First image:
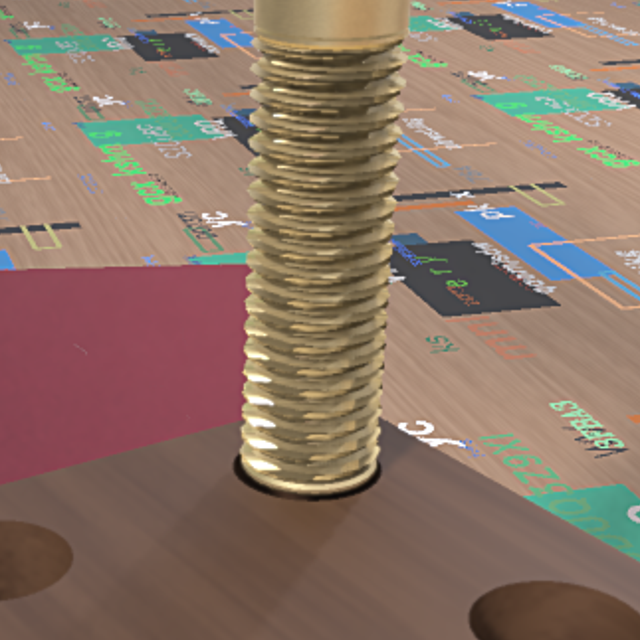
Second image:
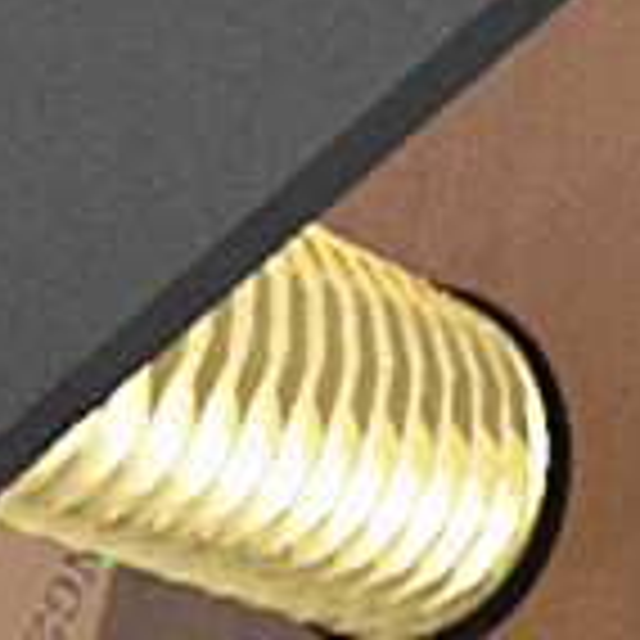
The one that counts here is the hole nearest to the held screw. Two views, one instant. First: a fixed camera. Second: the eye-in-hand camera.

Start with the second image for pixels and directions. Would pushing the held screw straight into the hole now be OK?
Yes. It's lined up and straight, so guide it straight in.
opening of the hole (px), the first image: (306, 467)
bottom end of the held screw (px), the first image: (308, 466)
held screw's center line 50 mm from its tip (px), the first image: (325, 119)
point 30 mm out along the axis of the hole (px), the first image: (315, 268)
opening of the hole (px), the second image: (409, 469)
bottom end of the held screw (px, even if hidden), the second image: (405, 465)
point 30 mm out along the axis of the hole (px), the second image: (92, 338)
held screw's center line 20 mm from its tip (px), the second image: (204, 380)
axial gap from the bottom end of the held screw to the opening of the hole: 0.2 mm
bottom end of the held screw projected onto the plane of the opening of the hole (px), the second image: (407, 465)
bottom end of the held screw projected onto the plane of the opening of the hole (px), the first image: (308, 467)
